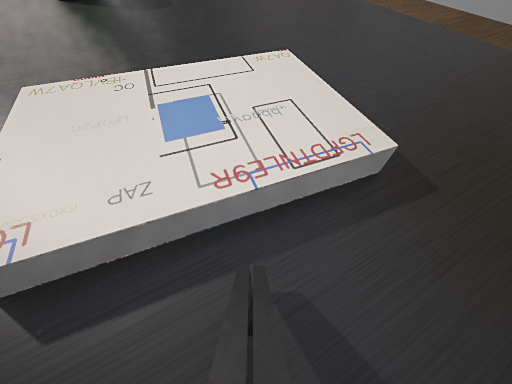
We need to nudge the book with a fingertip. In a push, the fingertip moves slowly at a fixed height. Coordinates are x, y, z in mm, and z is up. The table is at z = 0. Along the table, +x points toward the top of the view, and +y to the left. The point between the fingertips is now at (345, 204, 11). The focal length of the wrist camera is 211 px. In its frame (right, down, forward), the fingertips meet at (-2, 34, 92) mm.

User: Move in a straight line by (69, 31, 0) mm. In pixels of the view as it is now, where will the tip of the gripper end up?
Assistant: (204, 155)

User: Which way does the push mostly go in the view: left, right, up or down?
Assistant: up

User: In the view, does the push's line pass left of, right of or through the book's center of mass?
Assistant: Through it

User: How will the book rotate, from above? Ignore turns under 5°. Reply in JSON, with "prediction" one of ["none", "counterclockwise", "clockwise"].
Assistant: {"prediction": "none"}
